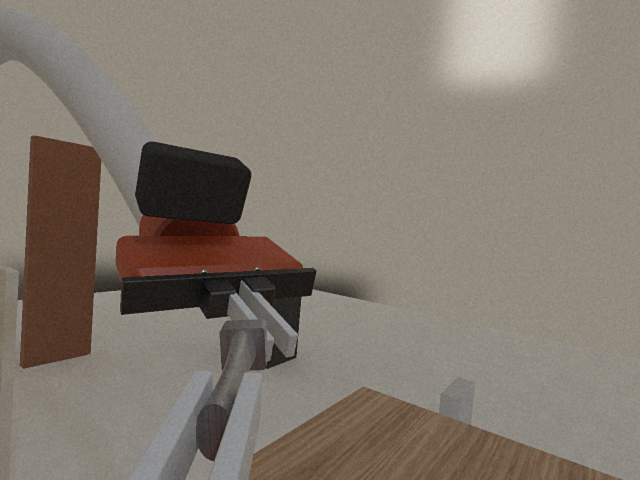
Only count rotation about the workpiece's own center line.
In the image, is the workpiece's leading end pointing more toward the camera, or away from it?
away

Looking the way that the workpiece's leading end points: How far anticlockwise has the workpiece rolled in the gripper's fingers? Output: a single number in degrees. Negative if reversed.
5

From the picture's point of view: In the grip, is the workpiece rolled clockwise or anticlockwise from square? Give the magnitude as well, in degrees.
5° anticlockwise
